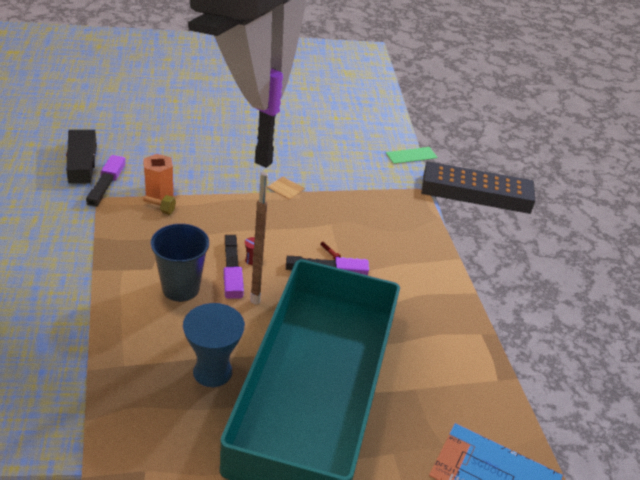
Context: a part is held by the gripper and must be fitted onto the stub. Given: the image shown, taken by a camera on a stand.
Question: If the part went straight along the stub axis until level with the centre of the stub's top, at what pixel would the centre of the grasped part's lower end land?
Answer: (262, 174)

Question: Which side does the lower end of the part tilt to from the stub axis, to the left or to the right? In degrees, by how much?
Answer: 0 degrees

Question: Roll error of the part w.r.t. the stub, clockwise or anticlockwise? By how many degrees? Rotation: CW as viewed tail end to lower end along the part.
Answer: Hard to tell from this view: probably between 18 degrees clockwise and 10 degrees anticlockwise. I'd look again from closer, or from another side.

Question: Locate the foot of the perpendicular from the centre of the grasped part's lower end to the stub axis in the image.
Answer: (264, 161)

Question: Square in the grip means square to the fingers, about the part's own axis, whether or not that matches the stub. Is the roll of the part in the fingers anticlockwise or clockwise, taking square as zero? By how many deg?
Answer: Hard to tell from this view: somewhere between 12 degrees clockwise and 16 degrees anticlockwise. A closer look or another angle would help.

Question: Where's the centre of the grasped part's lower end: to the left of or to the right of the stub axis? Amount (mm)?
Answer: left, 1.0 mm

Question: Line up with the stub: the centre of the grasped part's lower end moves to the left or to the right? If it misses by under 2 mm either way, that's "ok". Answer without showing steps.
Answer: ok

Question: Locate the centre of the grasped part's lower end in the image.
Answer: (263, 163)

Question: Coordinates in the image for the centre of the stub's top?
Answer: (264, 173)

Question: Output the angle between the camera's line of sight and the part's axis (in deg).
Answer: 56 degrees

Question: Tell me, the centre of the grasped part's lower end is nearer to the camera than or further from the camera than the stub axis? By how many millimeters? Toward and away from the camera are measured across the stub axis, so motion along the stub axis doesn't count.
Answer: nearer, 1.9 mm
